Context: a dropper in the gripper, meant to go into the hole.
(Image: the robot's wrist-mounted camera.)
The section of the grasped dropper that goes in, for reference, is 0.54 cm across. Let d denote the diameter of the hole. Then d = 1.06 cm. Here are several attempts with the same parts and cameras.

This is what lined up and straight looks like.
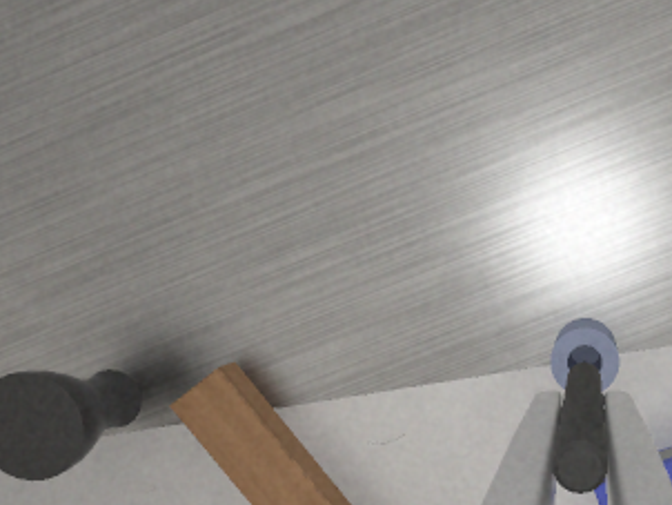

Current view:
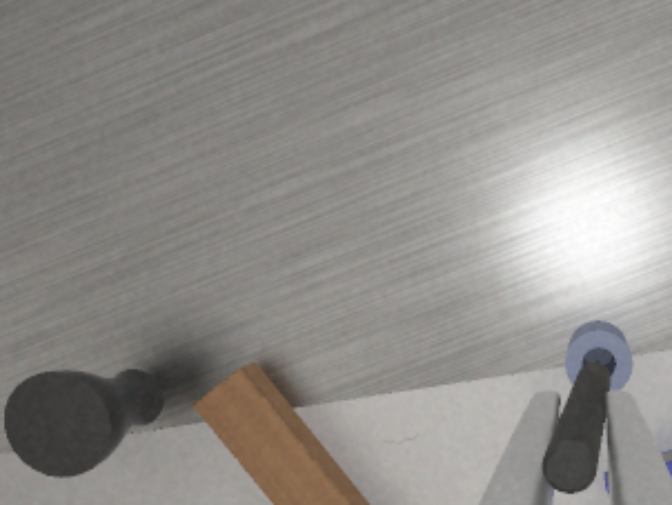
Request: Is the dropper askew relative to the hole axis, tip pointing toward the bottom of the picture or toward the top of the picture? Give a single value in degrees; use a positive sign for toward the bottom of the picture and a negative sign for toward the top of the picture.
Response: 0

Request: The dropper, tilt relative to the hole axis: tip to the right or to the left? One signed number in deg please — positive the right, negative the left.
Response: 4

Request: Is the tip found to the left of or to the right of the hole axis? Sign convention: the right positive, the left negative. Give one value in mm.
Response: -0.1

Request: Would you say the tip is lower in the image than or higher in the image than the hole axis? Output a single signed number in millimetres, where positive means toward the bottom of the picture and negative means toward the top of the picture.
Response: -1.7

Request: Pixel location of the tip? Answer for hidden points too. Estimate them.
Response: [598, 362]

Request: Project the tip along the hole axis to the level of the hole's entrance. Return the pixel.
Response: [598, 358]

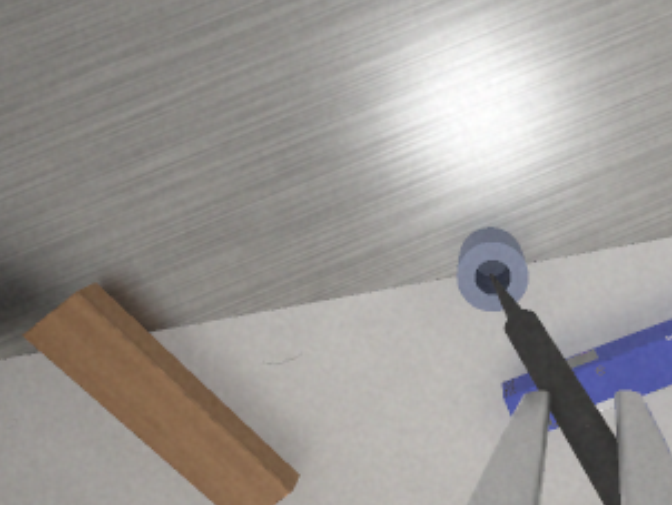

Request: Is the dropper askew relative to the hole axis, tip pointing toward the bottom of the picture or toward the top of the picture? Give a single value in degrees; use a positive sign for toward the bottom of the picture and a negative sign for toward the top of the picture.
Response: -19

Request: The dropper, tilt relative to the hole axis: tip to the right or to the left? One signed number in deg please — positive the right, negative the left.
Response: -16

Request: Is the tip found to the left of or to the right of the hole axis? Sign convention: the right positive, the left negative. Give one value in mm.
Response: -0.6

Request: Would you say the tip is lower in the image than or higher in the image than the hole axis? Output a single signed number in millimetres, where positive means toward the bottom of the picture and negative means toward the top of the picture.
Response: -2.6

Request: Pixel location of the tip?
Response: [491, 275]

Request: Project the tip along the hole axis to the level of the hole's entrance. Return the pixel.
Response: [490, 268]

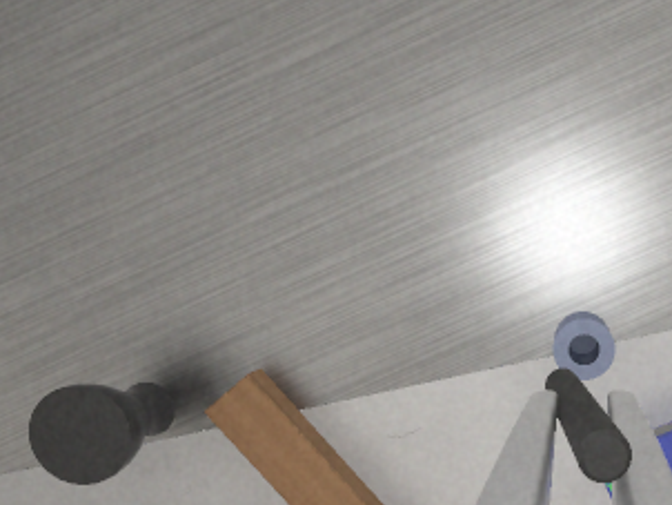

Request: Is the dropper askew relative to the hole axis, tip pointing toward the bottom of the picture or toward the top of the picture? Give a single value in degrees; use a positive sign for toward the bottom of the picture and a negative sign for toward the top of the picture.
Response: 2

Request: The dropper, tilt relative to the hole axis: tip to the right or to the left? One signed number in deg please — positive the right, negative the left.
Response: -6

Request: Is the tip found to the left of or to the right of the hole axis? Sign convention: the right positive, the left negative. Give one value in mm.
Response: -9.5

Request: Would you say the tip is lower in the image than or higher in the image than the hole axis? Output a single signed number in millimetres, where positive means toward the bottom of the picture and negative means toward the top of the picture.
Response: 2.8

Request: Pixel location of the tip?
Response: [554, 371]

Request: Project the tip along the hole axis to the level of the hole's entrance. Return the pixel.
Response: [555, 358]
